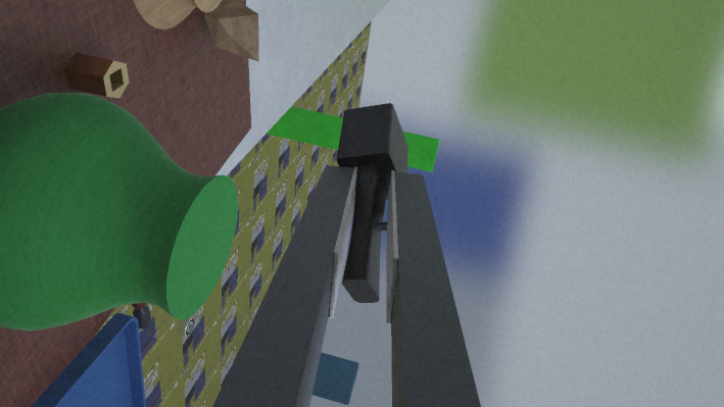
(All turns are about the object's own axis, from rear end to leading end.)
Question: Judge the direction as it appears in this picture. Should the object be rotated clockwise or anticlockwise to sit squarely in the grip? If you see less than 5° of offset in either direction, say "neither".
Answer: clockwise
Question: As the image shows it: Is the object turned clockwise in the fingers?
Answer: no
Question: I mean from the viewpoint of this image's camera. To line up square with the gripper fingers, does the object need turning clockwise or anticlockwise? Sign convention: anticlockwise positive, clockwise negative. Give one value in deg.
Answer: -20
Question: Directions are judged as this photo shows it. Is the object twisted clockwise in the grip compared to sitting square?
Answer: no
